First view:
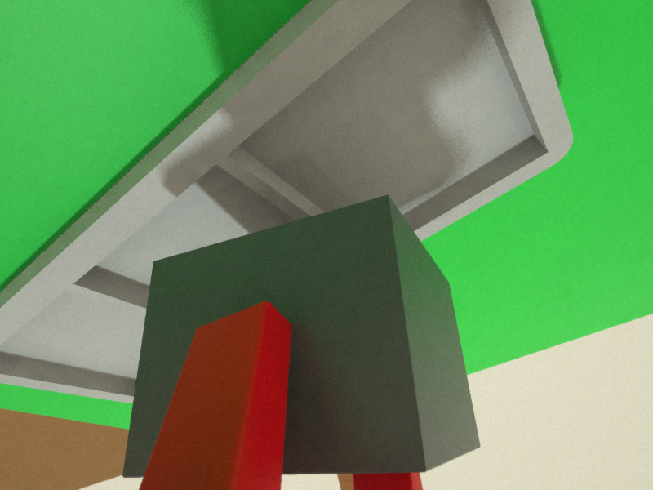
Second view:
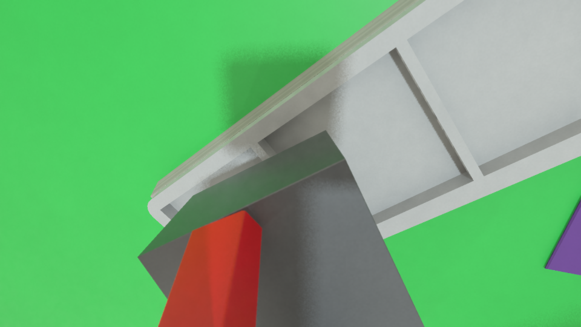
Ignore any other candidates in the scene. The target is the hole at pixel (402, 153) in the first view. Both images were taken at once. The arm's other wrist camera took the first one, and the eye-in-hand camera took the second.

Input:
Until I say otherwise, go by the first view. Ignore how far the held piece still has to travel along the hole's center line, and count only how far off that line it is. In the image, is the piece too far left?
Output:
Yes
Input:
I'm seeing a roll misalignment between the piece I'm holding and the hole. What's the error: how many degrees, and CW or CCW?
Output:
9.9° CW
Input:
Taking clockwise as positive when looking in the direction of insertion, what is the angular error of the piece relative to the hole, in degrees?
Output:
9.9°
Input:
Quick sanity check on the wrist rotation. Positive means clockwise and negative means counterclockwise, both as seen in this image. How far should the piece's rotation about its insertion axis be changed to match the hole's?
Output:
-9.9°
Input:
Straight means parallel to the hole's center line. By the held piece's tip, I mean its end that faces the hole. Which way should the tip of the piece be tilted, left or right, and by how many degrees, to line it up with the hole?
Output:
Left, 10.6 degrees
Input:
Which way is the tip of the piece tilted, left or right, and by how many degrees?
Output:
Right, 10.6 degrees
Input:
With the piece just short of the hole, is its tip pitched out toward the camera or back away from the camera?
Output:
Out toward the camera
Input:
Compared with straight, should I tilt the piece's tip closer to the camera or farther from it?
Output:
Farther from the camera.
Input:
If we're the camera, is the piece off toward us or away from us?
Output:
away from us
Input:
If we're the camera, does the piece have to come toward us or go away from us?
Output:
toward us
